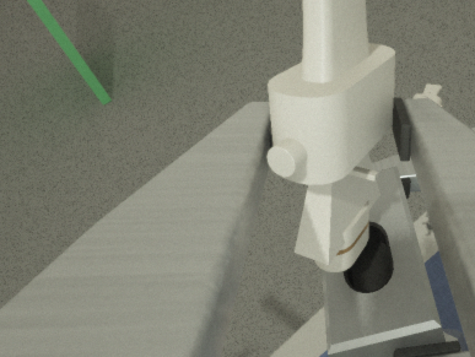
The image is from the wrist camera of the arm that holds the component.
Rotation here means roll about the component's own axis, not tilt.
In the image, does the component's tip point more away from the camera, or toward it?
Away
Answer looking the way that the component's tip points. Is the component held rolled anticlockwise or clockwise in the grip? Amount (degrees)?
Clockwise, 28 deg
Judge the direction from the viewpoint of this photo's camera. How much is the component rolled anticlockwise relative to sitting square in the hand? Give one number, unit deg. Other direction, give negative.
-28
